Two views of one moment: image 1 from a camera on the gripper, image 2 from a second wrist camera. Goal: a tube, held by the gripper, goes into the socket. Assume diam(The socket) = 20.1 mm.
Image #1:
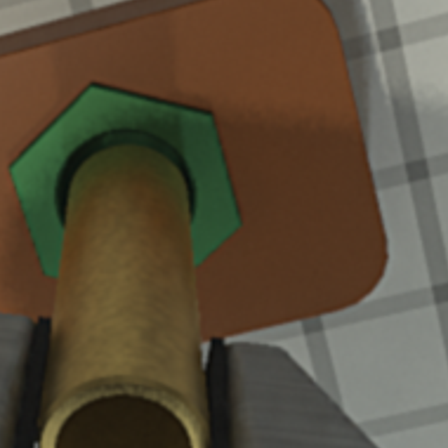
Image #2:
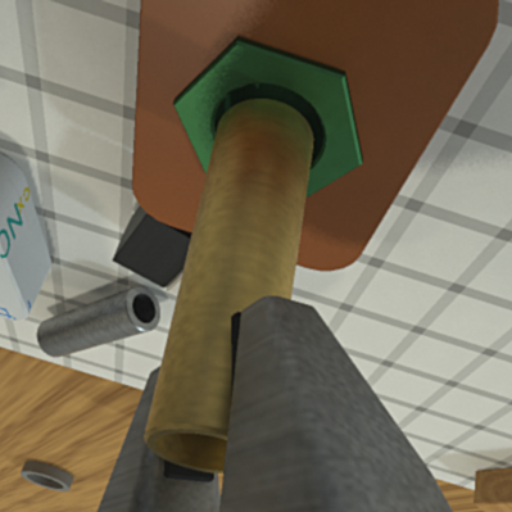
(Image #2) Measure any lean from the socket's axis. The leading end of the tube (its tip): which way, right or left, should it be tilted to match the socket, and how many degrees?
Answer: Right, 5°
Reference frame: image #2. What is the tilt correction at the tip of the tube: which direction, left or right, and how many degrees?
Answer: Right, 5°
